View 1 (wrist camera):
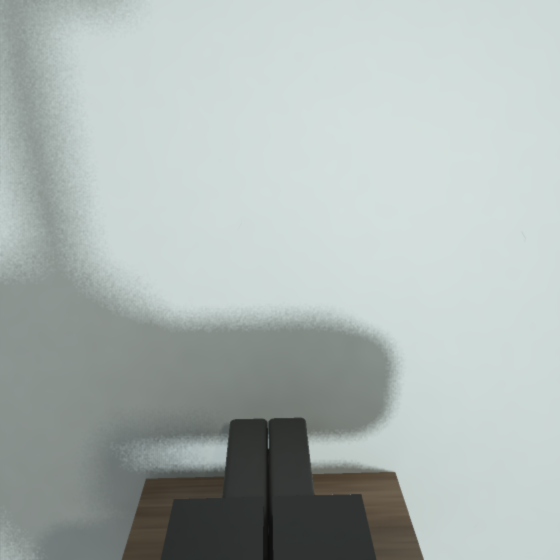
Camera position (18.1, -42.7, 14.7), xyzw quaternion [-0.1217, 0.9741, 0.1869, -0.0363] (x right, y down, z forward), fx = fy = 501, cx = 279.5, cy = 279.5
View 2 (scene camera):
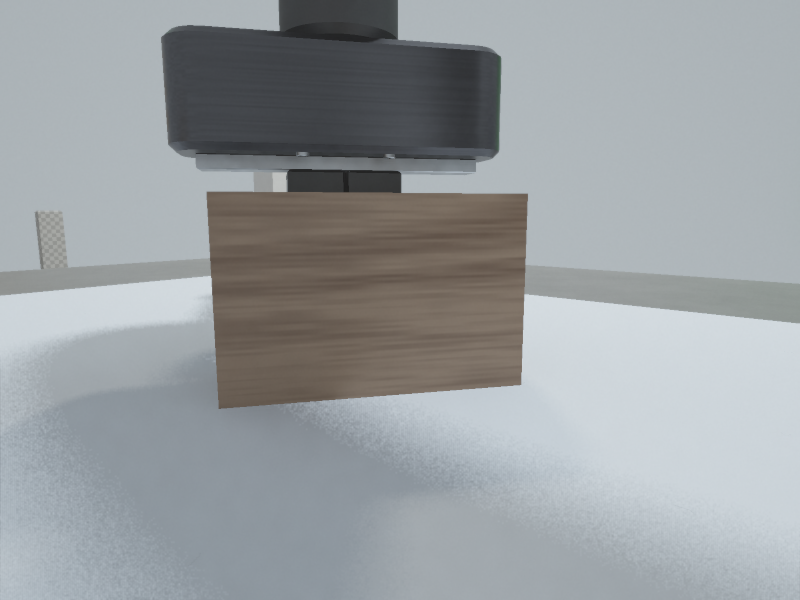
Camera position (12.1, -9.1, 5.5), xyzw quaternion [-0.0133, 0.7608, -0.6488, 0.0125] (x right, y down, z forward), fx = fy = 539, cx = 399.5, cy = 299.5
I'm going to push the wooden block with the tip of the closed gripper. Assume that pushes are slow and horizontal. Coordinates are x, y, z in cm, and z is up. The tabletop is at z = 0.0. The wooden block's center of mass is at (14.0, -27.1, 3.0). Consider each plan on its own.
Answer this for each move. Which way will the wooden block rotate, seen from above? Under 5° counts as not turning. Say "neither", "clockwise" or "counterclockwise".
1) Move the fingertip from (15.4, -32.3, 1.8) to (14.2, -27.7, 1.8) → neither
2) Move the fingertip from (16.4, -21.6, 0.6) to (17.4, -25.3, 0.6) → clockwise
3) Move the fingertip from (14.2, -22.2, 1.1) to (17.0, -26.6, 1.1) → clockwise
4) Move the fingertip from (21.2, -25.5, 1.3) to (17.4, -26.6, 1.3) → neither
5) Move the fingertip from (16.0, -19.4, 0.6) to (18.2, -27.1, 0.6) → clockwise
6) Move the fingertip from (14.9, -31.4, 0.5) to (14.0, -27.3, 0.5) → neither
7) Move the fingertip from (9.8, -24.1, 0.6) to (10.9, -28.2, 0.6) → counterclockwise
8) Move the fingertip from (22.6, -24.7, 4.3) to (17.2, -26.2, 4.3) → neither
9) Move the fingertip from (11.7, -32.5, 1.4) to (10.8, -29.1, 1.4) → clockwise
